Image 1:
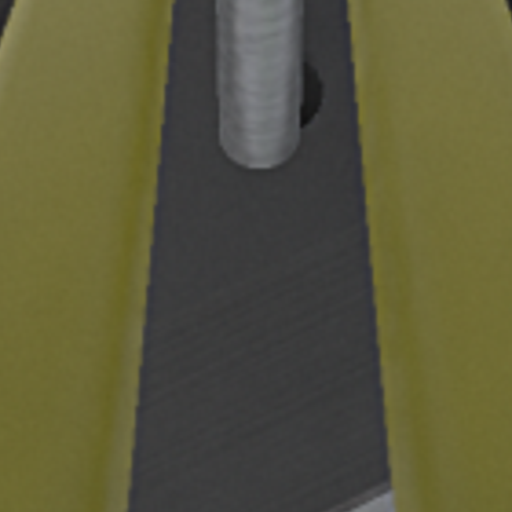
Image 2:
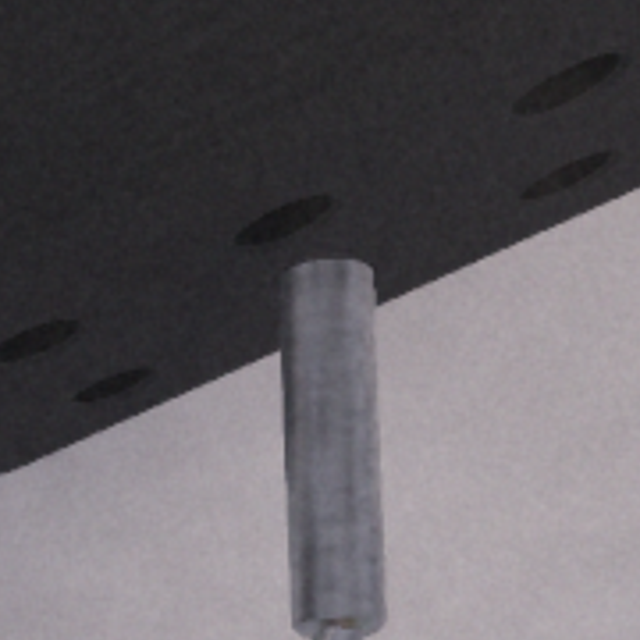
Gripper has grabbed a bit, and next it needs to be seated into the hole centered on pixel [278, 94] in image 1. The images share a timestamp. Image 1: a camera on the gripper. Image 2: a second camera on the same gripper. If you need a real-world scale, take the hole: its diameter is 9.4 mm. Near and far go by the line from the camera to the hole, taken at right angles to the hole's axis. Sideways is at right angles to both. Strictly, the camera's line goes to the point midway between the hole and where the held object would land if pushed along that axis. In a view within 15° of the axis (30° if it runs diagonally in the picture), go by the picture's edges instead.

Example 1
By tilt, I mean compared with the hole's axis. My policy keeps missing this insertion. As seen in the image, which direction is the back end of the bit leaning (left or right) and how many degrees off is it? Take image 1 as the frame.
Right, 15 degrees
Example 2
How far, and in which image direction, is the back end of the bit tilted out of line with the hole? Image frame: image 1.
15° to the right
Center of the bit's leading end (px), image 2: (324, 268)
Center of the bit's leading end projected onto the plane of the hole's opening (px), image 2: (293, 181)
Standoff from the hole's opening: 8 mm
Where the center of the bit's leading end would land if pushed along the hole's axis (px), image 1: (282, 179)
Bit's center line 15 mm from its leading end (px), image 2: (332, 449)
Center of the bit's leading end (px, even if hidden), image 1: (259, 136)
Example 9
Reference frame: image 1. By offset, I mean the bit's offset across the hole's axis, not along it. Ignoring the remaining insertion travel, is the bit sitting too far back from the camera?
No.
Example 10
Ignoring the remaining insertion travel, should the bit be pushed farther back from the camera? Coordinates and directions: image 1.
Yes.
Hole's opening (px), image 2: (285, 226)
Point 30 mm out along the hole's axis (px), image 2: (399, 543)
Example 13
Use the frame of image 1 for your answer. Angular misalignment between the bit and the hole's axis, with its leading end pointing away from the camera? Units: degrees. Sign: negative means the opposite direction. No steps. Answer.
9
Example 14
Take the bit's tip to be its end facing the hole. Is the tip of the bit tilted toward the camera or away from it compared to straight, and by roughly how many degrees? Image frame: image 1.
Away from the camera, 9°
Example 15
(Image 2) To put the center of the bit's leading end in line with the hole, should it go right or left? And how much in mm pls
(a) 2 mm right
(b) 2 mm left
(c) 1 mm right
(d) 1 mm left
b
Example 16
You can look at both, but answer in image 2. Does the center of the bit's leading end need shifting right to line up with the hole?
No
